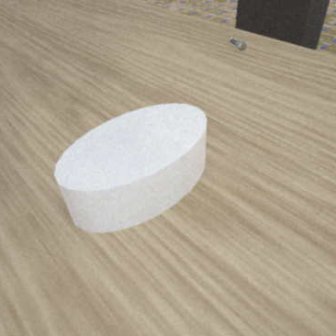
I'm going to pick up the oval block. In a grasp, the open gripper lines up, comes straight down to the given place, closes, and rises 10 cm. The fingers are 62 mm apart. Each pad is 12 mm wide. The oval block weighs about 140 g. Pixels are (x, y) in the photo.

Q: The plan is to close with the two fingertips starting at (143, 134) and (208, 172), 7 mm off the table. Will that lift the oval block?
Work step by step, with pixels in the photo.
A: Way in: clear.
The fingers overlap it by 25 mm from their tips.
Width at the pads: 52 mm
Once gripped, the pads press on it about 15° from head-on.
Weight: about 140 g
Center of mass: (140, 161), 28 mm horizontally from the middle of where it's gripped
The pads can hold that.
Answer: Yes
